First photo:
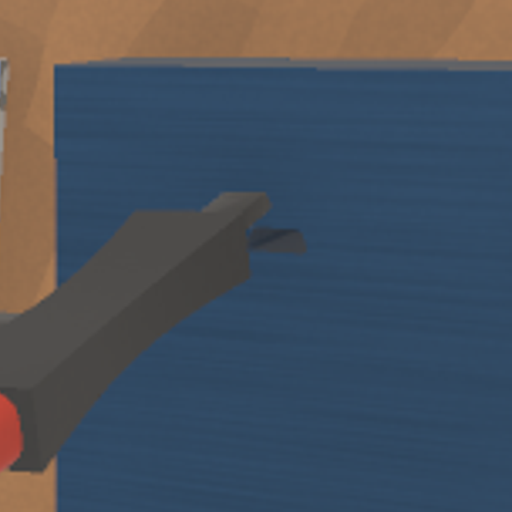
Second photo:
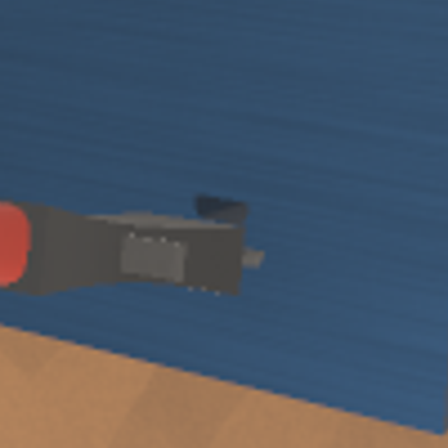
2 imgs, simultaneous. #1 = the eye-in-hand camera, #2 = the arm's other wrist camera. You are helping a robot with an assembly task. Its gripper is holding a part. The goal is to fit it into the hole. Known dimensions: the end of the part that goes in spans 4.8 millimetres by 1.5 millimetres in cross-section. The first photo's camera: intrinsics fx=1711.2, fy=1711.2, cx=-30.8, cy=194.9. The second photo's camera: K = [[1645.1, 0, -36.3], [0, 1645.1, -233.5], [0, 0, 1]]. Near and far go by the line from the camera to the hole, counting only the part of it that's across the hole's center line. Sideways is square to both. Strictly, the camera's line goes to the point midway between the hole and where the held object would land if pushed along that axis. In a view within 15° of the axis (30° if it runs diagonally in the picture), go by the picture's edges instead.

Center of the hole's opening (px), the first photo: [276, 240]
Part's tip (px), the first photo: [245, 199]
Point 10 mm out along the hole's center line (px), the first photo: [238, 256]
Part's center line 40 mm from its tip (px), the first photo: [50, 360]
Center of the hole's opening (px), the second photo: [220, 210]
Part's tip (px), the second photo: [239, 256]
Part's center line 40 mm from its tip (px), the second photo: [54, 244]
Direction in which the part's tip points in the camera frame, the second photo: [0.47, 0.27, 0.84]
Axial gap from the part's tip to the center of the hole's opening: 1.0 mm
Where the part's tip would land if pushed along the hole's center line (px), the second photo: [243, 254]
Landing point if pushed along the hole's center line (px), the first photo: [249, 198]
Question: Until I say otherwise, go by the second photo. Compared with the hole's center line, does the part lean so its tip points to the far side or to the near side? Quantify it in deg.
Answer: Far side, 5 degrees
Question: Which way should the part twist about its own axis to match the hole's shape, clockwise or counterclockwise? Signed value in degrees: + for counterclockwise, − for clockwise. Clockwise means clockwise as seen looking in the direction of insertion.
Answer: -3
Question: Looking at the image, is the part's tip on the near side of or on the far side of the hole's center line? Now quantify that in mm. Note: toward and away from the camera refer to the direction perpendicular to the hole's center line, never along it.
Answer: Near side, 0.4 mm
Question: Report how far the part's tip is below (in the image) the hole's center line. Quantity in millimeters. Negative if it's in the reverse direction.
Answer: +4.3
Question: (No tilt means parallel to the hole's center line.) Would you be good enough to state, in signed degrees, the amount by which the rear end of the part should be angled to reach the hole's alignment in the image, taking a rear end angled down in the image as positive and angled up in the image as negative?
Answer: +8°
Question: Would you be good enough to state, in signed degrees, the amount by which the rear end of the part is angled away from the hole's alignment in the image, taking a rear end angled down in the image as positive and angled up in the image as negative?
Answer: -8°
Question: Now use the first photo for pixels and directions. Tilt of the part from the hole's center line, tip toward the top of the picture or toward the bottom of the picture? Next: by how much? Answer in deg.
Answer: Up, 8 degrees
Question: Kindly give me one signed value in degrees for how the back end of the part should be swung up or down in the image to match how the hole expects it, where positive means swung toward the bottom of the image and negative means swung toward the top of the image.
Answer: -8°
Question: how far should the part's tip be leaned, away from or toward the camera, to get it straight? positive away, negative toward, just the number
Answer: +4°
